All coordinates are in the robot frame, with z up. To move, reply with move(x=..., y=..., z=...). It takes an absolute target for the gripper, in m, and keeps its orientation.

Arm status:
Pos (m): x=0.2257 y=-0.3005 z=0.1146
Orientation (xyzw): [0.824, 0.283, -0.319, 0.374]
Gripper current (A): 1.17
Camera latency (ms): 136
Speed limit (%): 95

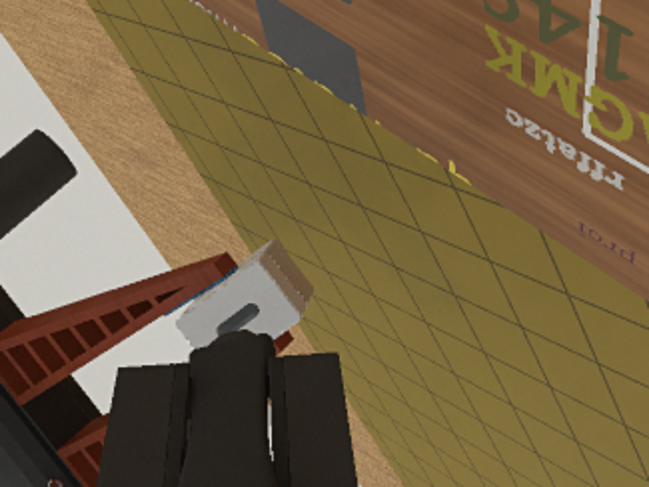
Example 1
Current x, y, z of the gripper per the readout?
x=0.2257 y=-0.3005 z=0.1146

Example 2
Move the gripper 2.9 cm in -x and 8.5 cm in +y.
move(x=0.1967, y=-0.2155, z=0.1146)
